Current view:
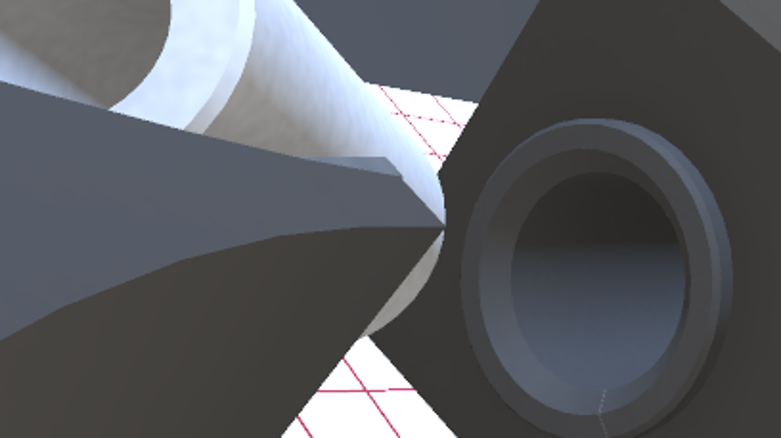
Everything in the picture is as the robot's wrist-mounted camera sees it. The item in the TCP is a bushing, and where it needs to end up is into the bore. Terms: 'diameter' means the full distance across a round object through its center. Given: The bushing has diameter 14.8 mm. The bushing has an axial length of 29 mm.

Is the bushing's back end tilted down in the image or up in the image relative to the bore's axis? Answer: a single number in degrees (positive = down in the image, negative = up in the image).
-14.9

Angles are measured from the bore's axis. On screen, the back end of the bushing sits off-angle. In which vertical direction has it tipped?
Up

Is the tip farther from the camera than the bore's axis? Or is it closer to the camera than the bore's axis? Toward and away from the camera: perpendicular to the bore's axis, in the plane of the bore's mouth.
farther

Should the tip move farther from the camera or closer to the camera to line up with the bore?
closer

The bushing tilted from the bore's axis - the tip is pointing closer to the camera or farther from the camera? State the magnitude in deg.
farther, 29.3°

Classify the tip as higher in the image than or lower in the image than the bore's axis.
higher

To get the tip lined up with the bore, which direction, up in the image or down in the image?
down

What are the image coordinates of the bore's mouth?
[580, 281]

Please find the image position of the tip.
[316, 227]

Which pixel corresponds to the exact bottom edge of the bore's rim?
[582, 392]

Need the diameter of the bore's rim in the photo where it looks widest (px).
221 px

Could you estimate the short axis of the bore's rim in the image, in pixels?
175 px

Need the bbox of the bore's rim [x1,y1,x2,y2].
[495, 171, 671, 391]

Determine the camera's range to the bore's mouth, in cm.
10.2 cm

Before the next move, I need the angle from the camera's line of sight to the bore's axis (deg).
39.2°

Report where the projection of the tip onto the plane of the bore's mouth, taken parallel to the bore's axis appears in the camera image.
[526, 226]

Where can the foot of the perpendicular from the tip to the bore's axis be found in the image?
[375, 292]
